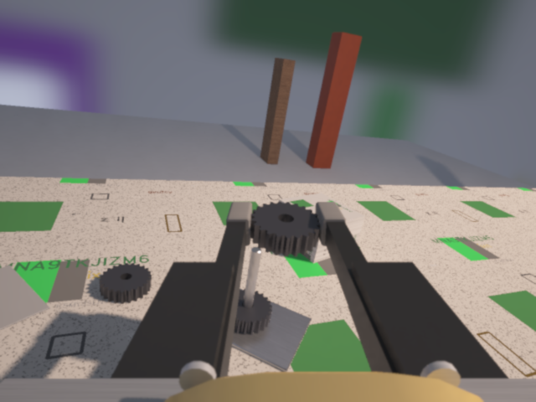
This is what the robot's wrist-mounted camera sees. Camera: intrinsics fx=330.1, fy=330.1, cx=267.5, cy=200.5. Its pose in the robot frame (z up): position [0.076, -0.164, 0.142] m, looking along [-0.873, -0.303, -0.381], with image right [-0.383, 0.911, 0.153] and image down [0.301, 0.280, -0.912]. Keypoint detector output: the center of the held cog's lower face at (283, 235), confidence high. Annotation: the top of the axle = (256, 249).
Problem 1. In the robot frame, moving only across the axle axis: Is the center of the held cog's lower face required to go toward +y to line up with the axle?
No
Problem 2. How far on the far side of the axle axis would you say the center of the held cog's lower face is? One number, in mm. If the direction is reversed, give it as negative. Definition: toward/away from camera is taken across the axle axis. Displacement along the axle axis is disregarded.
-30
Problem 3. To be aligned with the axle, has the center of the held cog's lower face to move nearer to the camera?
No
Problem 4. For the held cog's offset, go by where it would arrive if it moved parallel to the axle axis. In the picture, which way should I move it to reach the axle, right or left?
left
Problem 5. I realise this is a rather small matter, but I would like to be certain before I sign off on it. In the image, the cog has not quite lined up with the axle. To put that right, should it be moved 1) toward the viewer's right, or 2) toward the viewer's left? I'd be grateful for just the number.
2
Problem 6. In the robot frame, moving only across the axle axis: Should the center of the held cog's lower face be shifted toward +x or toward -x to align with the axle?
-x
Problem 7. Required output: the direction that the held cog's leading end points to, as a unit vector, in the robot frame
[-0.11, 0.03, -0.99]
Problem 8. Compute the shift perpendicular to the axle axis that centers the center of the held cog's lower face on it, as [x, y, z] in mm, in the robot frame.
[-25.0, -20.1, 0.0]
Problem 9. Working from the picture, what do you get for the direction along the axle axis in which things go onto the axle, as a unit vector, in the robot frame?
[0.00, 0.00, -1.00]
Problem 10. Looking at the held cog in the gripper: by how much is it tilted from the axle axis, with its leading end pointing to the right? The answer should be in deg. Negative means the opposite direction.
3
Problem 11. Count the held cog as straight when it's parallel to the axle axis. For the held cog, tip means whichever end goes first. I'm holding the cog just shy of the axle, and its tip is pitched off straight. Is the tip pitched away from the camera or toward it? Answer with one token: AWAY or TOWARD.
AWAY
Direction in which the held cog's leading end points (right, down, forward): [-0.09, 0.88, 0.46]
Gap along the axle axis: 27 mm
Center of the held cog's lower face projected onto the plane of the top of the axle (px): (273, 286)
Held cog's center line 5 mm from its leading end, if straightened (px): (285, 225)
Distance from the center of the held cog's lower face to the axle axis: 32 mm
